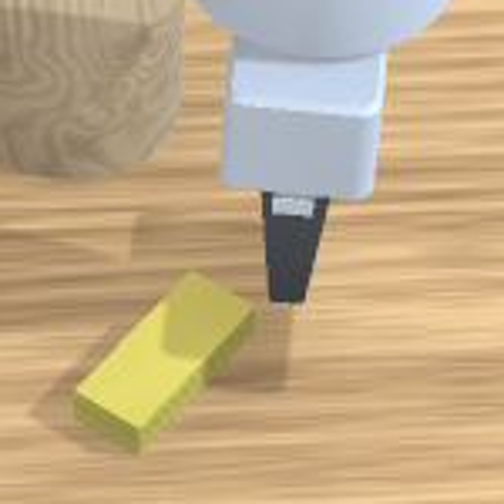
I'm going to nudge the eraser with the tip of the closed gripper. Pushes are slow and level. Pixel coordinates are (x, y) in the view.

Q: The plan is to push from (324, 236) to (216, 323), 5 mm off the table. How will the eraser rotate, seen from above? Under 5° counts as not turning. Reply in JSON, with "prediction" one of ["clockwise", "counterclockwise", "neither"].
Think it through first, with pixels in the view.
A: In the view, it goes mostly left.
The center of mass is at (165, 361).
The push's line passes through the center of mass.
Pushing left, through the center of mass, slides it with almost no turn.
Answer: {"prediction": "neither"}
